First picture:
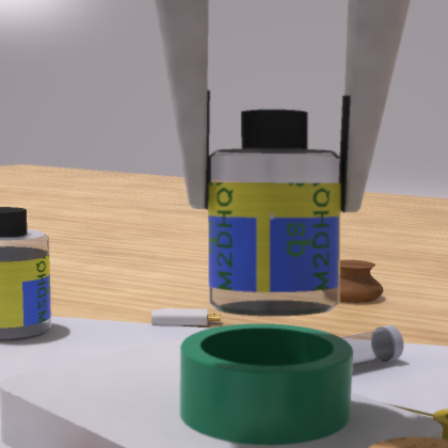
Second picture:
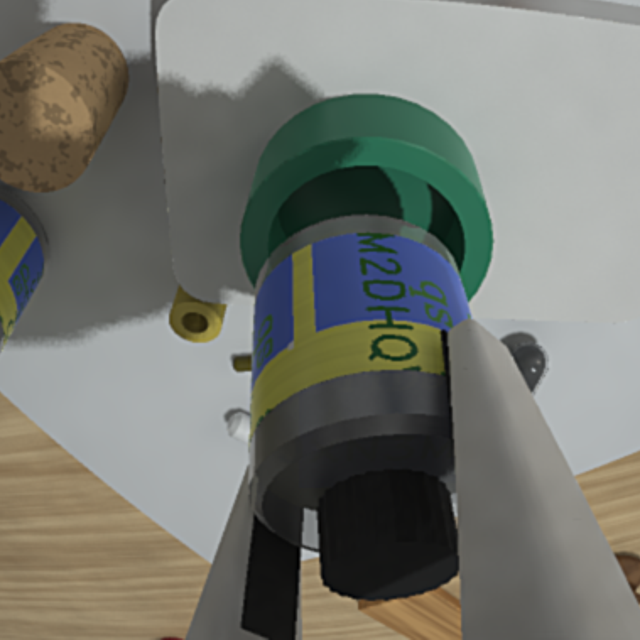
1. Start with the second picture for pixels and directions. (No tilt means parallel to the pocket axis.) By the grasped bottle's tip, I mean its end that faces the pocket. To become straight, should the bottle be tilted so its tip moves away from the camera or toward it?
It should be tilted so its tip moves away from the camera.
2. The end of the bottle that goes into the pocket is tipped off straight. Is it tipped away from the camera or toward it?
toward
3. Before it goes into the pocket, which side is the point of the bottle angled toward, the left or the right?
It's angled toward the left.
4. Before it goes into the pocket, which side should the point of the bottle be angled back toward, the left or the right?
It should be angled back toward the right.
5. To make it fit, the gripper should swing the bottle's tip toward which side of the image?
Right
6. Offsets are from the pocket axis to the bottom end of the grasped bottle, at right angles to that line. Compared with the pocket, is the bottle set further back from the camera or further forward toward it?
Further back
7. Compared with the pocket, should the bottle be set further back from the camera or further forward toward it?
Further forward
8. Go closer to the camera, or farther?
Closer.
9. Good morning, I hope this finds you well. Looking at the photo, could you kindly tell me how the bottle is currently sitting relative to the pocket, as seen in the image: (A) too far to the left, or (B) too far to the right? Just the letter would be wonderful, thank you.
A
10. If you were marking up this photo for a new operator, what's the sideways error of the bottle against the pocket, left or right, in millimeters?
Left, 2 mm
